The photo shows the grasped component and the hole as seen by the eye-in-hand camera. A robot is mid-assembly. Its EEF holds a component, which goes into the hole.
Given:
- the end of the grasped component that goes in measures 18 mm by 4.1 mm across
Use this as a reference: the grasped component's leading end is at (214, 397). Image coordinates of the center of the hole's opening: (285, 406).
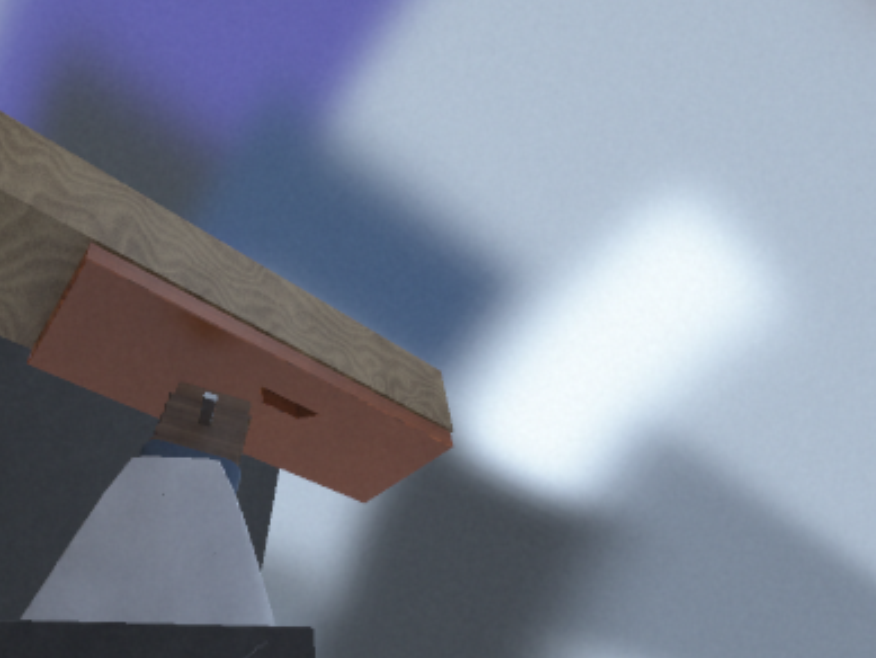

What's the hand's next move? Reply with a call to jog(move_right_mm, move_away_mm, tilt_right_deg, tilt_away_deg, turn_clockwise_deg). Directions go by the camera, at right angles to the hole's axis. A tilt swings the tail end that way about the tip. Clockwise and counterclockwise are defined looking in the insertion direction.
jog(18.1, 14.6, 9, 6, 23)
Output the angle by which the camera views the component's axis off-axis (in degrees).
45
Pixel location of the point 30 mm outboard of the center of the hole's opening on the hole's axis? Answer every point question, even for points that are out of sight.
(286, 499)
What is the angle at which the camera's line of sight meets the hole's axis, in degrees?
49
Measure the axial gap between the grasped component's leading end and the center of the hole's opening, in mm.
10.5
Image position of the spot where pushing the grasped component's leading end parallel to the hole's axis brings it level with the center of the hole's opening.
(217, 365)
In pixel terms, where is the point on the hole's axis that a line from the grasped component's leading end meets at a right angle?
(285, 436)
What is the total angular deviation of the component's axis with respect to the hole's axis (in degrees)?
11
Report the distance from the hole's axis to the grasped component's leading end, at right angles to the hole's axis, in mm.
23.3
